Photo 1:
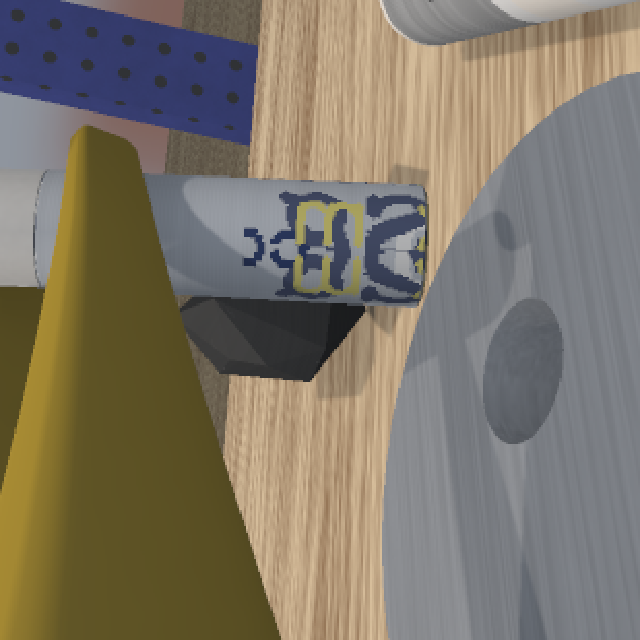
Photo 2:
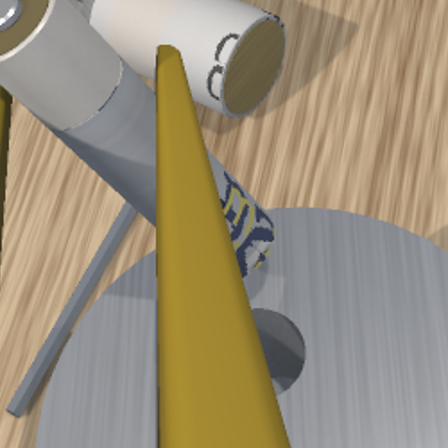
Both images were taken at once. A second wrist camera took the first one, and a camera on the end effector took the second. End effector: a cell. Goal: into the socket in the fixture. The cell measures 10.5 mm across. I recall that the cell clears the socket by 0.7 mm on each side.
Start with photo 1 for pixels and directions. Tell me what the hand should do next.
Tilt the cell's tail end 8.6° toward the top of the picture and 18.2° to the near side, pivoting on its tip. Shift the cell 8.5 mm toward the bottom of the picture and 7.0 mm to the near side. Then push it straight in.
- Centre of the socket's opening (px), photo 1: (520,370)
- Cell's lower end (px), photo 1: (422,246)
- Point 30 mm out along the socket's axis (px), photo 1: (162,301)
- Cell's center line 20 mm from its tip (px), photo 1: (187,235)
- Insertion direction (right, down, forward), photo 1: [0.97, 0.19, 0.16]
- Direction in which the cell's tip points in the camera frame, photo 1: [0.99, 0.05, -0.15]
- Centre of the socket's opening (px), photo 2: (255,353)
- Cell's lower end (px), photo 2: (237,244)
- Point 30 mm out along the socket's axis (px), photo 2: (207,223)
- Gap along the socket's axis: 7.2 mm
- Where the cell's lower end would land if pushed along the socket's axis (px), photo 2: (247,273)
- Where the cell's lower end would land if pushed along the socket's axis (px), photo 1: (499,262)
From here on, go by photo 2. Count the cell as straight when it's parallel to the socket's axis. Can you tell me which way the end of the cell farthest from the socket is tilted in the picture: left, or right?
Left
